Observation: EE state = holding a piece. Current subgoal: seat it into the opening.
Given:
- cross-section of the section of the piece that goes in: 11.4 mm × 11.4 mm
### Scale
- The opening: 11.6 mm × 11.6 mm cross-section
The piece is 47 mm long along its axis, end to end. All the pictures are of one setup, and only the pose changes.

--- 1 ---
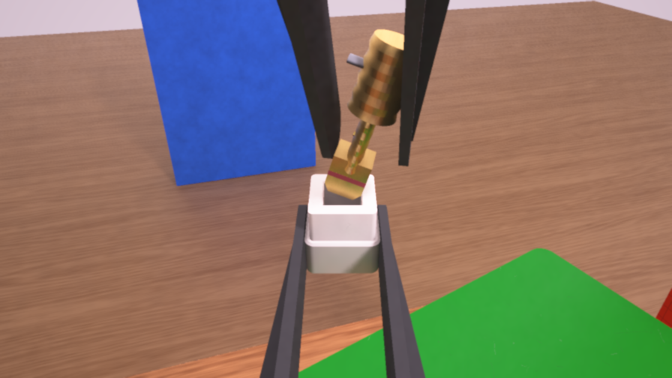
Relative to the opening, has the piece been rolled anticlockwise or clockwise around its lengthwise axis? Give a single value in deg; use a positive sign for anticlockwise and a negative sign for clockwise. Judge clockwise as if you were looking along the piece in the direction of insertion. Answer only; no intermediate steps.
-10
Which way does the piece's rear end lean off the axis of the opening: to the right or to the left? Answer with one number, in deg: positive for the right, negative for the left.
18
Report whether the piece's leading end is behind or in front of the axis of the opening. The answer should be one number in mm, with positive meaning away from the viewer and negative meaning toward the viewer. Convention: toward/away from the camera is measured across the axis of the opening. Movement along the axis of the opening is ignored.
0
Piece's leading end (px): (342, 188)
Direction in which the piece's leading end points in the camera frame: [-0.30, 0.79, 0.54]
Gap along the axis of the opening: 2 mm

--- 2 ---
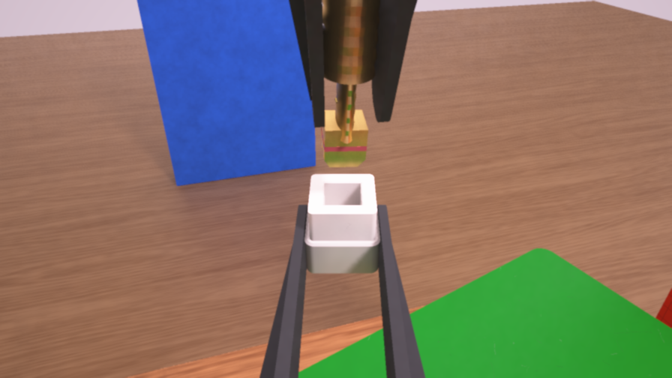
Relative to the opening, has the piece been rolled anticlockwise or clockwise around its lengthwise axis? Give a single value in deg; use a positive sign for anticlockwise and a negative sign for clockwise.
7
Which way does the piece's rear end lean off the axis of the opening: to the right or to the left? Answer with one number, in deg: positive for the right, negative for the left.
3
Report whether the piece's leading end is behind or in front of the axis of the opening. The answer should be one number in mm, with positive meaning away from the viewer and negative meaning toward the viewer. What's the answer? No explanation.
-2
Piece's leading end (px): (341, 159)
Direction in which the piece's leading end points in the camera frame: [-0.05, 0.79, 0.61]
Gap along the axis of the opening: 13 mm

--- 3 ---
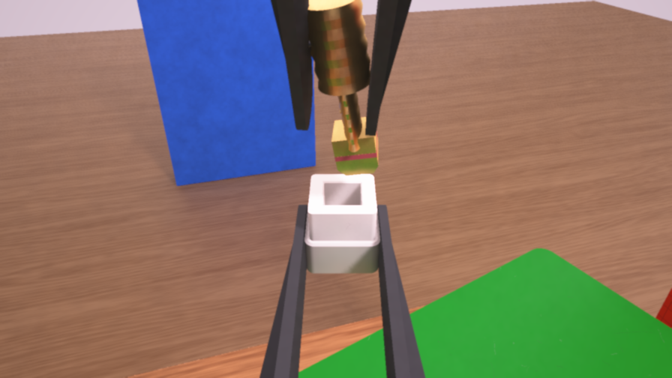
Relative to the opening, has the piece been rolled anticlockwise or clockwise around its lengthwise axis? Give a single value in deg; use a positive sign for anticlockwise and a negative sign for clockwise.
-4
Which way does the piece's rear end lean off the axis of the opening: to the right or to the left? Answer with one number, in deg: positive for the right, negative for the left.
-10
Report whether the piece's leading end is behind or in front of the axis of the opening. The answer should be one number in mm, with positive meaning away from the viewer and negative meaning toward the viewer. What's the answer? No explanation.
-2
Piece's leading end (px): (360, 166)
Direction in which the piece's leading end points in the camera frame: [0.17, 0.79, 0.60]
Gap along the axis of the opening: 11 mm

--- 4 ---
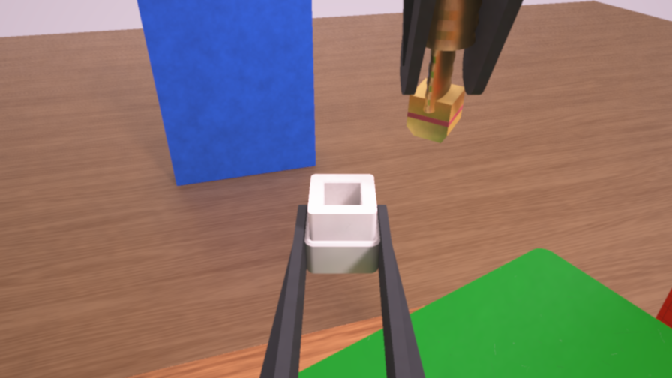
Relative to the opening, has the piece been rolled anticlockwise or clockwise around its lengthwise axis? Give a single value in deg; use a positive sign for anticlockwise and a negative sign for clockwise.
-29
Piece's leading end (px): (432, 132)
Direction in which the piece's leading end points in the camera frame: [0.00, 0.78, 0.62]
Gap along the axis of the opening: 21 mm

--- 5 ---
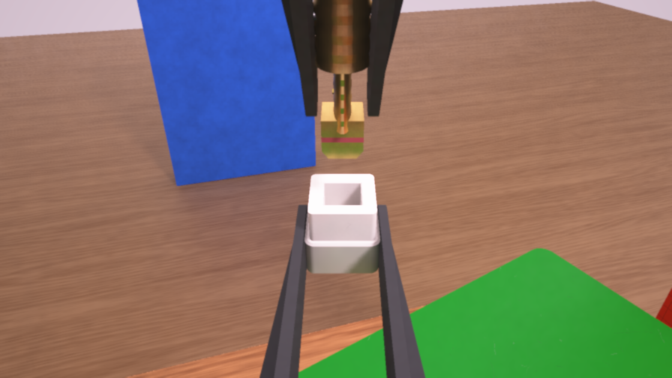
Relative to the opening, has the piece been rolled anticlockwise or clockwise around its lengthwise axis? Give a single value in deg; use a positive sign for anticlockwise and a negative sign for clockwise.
0
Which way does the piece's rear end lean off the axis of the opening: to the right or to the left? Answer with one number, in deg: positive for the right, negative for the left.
0
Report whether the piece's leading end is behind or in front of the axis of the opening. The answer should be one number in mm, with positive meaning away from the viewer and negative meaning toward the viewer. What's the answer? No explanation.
0
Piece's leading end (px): (342, 151)
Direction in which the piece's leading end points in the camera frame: [0.00, 0.80, 0.60]
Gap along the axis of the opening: 15 mm

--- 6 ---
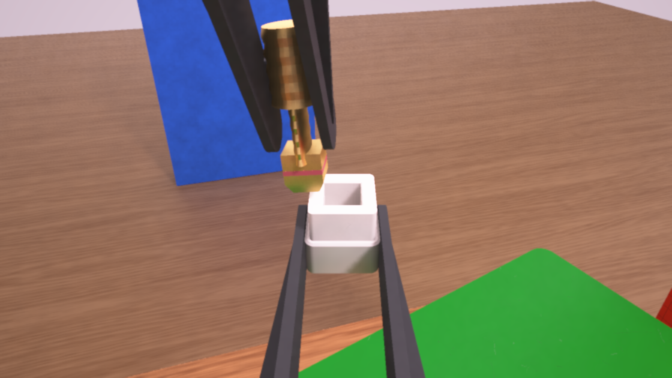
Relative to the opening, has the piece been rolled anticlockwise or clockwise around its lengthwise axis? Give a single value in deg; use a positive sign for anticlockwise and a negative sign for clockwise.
-4
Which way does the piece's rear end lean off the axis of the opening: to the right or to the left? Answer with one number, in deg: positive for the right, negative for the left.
-4
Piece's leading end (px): (308, 186)
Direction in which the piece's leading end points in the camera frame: [0.08, 0.88, 0.46]
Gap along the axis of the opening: 3 mm

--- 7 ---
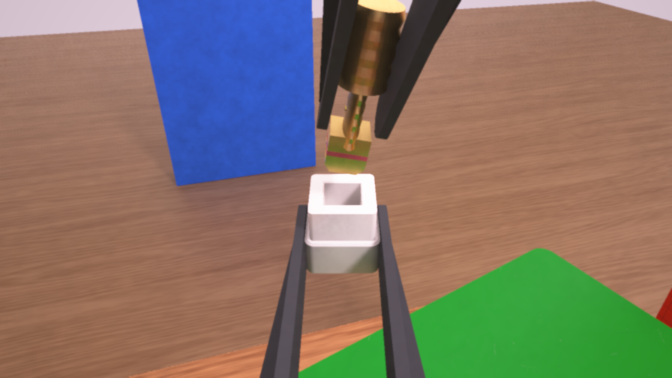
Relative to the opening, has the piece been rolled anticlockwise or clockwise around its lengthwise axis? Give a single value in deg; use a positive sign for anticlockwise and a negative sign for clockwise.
0
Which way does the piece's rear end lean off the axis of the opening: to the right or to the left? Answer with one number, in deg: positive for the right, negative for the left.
10
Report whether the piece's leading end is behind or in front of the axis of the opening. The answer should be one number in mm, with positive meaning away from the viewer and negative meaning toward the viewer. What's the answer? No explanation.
0
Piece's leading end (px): (342, 165)
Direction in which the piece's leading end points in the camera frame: [-0.18, 0.79, 0.59]
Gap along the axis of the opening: 10 mm
